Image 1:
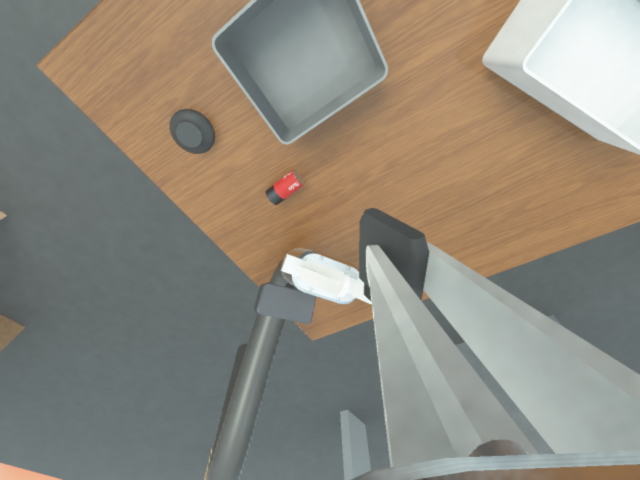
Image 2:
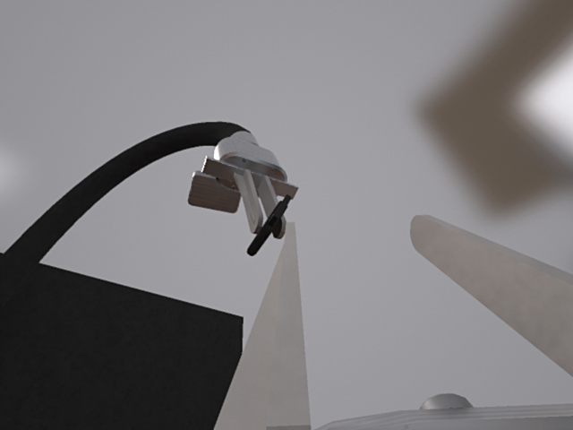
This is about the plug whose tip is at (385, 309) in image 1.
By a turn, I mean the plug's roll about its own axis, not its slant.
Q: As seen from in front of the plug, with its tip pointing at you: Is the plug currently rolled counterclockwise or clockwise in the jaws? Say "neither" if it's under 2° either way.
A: clockwise
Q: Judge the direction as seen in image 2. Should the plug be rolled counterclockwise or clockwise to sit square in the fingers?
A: counterclockwise
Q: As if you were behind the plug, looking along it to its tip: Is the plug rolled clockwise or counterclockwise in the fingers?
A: counterclockwise
